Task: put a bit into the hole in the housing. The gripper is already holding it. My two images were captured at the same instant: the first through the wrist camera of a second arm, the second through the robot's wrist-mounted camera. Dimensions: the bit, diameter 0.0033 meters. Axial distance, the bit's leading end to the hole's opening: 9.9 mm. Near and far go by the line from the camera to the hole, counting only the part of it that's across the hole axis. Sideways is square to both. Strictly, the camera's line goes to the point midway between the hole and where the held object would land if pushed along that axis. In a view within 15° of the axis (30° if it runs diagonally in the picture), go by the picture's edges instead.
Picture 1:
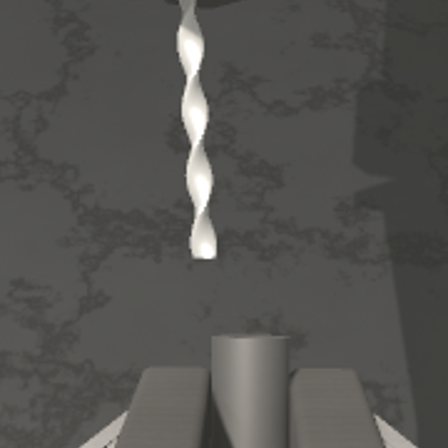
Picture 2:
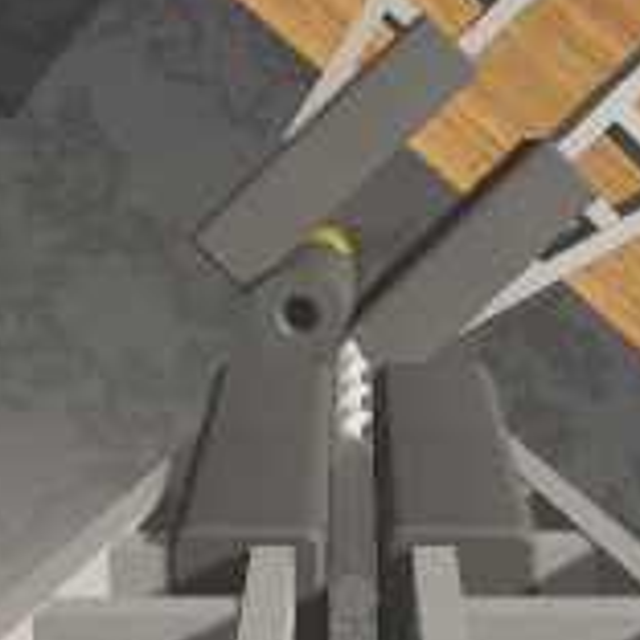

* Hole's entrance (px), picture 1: (250, 336)
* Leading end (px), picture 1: (204, 257)
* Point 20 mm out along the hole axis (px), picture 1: (251, 180)
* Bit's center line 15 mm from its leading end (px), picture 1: (196, 137)
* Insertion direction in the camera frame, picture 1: [-0.01, 1.00, -0.07]
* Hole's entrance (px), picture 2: (298, 315)
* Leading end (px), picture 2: (352, 356)
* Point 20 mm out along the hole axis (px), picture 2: (270, 367)
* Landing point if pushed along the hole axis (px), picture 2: (362, 331)
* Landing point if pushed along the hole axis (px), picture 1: (203, 337)
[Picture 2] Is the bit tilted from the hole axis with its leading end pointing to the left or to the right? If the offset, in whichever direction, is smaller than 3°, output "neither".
Left
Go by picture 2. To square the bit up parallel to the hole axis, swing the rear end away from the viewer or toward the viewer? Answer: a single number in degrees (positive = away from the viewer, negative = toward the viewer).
2
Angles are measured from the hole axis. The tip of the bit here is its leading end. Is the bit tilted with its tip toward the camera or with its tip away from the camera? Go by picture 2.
It's tilted 2° with its tip away from the camera.
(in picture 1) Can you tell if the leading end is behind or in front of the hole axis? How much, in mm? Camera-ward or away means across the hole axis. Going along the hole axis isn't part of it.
4 mm in front
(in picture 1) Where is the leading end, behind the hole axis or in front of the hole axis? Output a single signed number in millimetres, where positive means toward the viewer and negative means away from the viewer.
4
